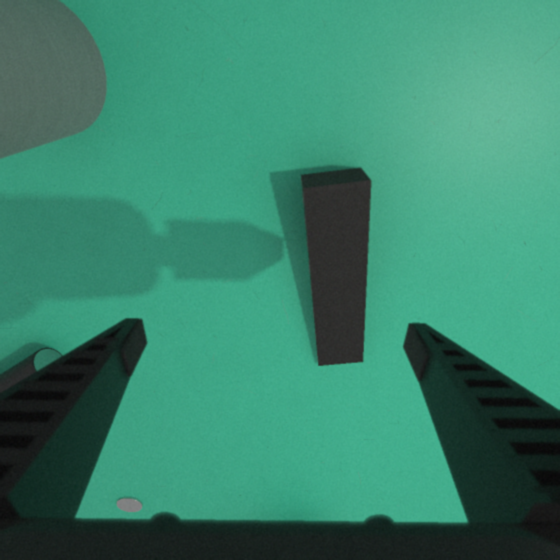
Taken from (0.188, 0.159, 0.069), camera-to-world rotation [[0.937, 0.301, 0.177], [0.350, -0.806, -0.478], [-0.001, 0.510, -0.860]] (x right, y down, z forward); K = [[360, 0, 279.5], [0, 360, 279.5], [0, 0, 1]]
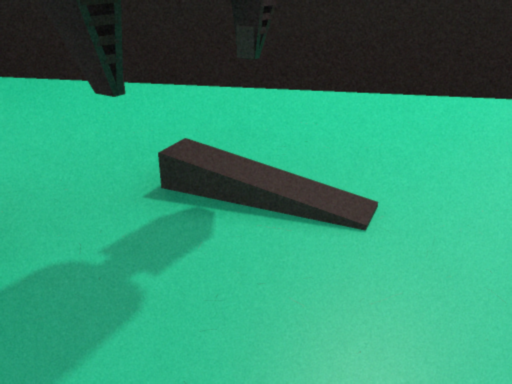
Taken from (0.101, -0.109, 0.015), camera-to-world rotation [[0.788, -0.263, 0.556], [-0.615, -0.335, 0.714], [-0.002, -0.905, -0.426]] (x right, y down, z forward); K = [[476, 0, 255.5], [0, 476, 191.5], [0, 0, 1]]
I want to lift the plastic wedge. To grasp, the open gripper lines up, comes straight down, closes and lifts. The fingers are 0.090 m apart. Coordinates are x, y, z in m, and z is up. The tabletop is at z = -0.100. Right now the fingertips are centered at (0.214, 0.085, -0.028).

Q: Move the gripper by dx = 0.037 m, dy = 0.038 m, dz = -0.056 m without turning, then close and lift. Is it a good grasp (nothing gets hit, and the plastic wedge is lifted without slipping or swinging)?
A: Yes.

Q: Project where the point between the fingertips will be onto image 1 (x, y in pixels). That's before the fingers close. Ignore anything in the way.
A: (383, 213)

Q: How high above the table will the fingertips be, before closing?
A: 0.015 m
